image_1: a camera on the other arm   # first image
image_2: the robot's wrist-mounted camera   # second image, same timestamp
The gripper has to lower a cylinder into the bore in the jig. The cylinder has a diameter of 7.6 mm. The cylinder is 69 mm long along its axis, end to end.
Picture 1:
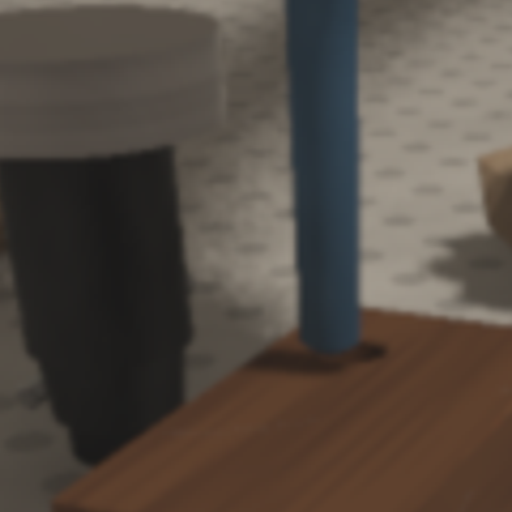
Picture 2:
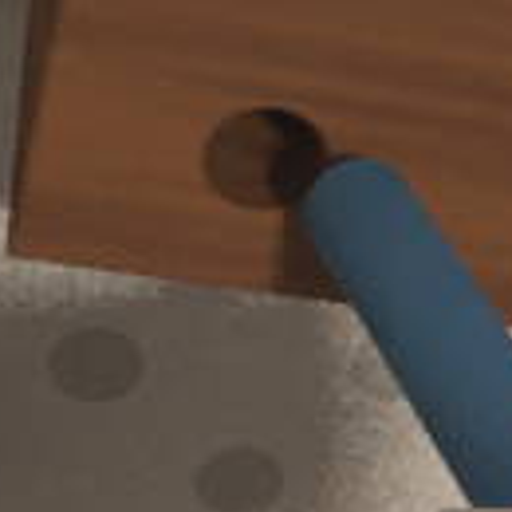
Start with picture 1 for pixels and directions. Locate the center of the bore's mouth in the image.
[352, 350]

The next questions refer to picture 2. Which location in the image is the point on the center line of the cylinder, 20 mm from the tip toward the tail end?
[442, 339]

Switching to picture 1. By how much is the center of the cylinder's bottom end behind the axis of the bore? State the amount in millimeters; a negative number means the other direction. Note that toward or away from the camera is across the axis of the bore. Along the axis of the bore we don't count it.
-5

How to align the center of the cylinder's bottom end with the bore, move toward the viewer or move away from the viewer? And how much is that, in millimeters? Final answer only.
5 mm away

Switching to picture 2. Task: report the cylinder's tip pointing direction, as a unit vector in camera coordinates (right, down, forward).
[-0.41, -0.40, 0.82]

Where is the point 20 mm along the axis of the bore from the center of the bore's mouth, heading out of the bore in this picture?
[279, 328]

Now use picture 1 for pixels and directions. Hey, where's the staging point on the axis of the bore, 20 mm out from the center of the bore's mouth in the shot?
[344, 185]

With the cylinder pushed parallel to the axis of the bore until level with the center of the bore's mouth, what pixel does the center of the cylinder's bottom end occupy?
[331, 366]

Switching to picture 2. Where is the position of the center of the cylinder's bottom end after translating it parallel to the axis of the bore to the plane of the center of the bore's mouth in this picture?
[349, 177]

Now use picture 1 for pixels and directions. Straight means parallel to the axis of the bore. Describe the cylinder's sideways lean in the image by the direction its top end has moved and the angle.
Right, 1.6°

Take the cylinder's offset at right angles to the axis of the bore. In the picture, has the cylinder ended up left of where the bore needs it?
Yes

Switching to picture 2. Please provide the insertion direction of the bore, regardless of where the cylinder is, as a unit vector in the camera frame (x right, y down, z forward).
[-0.21, -0.49, 0.85]

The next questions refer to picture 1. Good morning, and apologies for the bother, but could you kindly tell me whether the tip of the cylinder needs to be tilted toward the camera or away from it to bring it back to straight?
Toward

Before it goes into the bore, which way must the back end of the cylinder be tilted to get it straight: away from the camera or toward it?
The back end must be tilted 12.6° away from the camera.

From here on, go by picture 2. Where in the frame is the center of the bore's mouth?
[265, 163]

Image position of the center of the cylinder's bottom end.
[352, 199]

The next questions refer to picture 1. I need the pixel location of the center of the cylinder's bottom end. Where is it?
[329, 343]

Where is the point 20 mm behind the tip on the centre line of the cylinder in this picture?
[326, 187]
